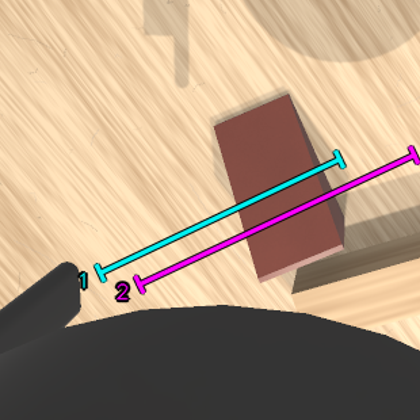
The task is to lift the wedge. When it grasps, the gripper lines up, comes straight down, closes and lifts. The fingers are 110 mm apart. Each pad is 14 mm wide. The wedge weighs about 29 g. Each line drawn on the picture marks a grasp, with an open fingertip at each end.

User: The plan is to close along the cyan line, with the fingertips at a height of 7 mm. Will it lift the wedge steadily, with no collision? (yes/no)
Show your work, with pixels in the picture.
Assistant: Open fingertips: [100, 273] and [339, 159]
Way in: clear.
The fingers overlap it by 16 mm from their tips.
Width at the pads: 33 mm
Once gripped, the pads press on it head-on.
Weight: about 29 g
Center of mass: [285, 197], 4 mm horizontally from the middle of where it's gripped
The pads can hold that.
Answer: yes
